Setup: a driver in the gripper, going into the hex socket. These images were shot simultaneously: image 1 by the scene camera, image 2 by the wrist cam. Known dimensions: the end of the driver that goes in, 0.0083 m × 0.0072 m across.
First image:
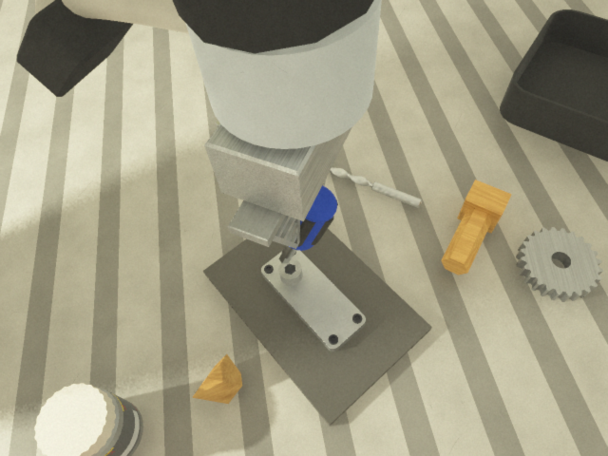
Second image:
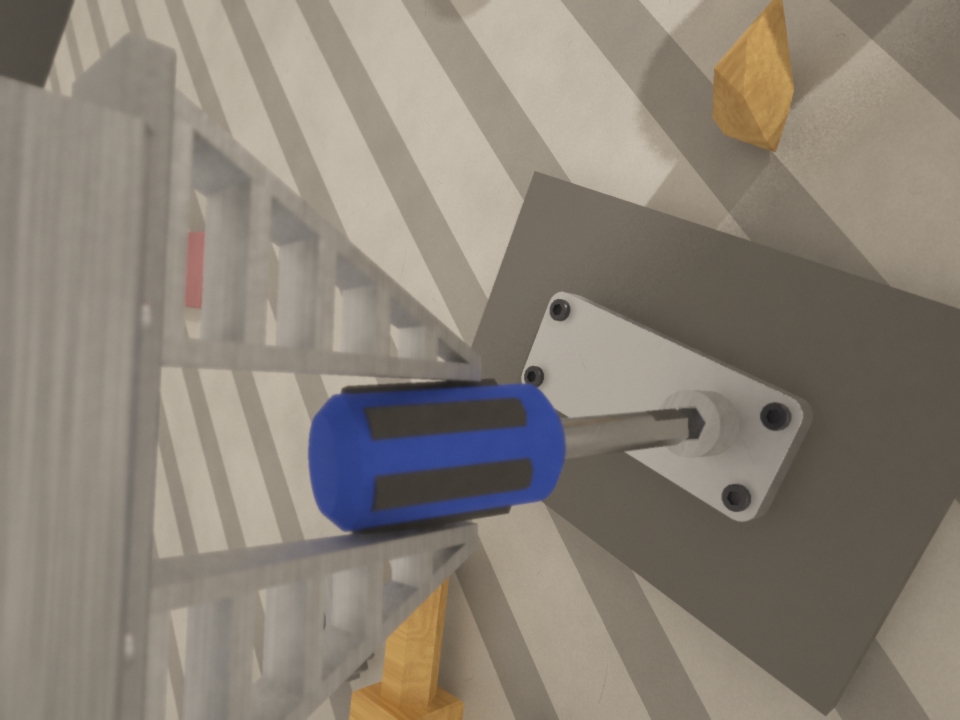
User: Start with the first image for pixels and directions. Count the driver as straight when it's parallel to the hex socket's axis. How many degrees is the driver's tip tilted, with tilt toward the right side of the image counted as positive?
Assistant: -17.3°

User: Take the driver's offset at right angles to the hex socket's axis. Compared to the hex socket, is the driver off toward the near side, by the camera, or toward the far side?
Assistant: Toward the far side, 2 mm.

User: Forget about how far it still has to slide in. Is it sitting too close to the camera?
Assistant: No

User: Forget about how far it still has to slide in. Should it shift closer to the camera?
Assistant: Yes

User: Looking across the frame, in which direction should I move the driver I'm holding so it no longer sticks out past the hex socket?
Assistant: To the right.

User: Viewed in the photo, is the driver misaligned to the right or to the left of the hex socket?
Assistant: Left

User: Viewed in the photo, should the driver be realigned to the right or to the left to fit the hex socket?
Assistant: Right

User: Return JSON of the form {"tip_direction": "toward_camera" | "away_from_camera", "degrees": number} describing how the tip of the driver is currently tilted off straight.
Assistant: {"tip_direction": "away_from_camera", "degrees": 6.7}

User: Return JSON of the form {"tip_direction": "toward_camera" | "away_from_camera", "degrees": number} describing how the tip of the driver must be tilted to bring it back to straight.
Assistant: {"tip_direction": "toward_camera", "degrees": 6.7}

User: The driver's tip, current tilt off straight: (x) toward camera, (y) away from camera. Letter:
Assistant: y
